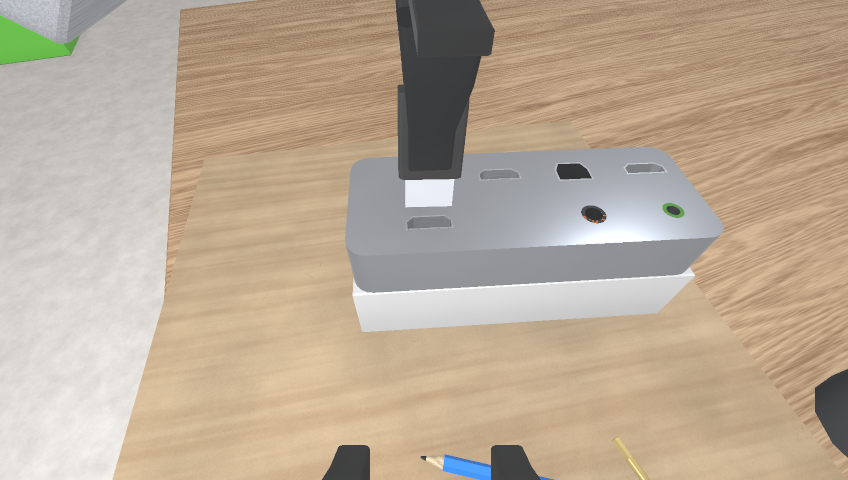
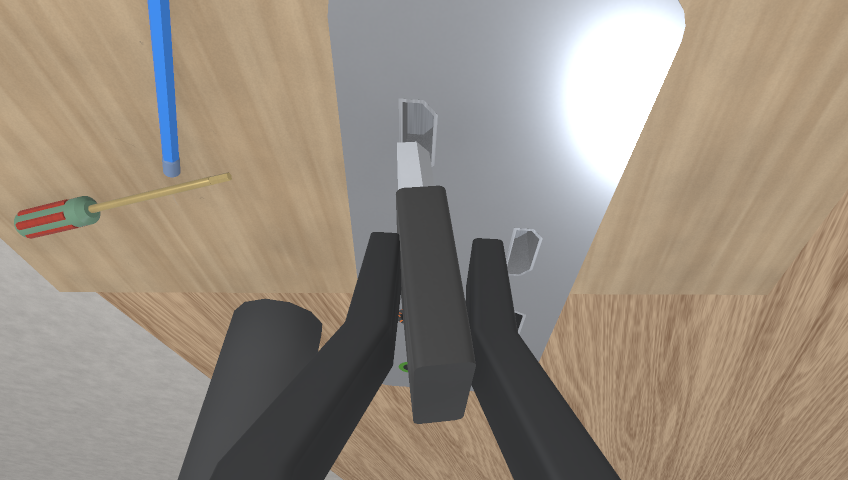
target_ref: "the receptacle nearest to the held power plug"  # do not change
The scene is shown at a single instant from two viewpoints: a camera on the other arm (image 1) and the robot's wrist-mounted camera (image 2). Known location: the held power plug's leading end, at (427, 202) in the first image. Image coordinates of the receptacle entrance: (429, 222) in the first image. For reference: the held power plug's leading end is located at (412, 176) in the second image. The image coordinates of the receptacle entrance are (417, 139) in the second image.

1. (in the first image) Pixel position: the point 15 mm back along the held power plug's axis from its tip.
(429, 175)
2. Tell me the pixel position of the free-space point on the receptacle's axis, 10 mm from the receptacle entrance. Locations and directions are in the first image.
(429, 208)
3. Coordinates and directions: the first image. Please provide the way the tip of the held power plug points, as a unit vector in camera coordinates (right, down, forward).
[-0.03, 0.76, 0.65]
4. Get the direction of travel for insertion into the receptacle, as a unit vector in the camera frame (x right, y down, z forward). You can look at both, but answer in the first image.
[-0.01, 0.64, 0.77]
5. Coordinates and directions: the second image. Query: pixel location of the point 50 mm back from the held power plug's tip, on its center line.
(439, 379)
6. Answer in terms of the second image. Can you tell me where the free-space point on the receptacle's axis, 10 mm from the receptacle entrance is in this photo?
(414, 167)
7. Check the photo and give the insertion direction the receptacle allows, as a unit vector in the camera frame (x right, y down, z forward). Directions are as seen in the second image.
[0.05, -0.78, 0.63]
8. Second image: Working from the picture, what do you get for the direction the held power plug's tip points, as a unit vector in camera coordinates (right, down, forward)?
[-0.12, -0.80, 0.59]
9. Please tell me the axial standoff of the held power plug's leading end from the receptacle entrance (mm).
14.0 mm
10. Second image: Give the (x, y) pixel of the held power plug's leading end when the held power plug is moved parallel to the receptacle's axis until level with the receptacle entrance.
(417, 137)
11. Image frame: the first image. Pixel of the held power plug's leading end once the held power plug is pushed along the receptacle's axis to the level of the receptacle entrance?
(427, 222)
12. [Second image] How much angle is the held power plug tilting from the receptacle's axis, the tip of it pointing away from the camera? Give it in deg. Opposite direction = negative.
-2
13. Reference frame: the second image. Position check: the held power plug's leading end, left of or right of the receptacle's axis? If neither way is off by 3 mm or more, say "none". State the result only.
none
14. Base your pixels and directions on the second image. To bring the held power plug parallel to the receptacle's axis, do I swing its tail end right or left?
left
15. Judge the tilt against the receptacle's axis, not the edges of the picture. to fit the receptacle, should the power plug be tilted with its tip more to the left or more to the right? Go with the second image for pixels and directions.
right
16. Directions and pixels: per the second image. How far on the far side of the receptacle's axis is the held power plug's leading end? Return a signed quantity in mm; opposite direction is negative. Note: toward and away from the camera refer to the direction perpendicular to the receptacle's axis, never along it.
-0.8
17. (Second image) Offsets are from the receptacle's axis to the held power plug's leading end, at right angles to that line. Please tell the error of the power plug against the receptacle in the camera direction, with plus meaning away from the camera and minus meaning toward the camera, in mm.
-0.8 mm
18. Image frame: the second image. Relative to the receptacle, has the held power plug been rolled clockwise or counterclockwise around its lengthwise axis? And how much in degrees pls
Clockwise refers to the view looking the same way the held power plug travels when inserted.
counterclockwise, 1 degree
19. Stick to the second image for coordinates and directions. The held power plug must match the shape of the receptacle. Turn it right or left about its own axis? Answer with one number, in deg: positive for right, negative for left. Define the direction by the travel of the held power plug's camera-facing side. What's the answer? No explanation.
1
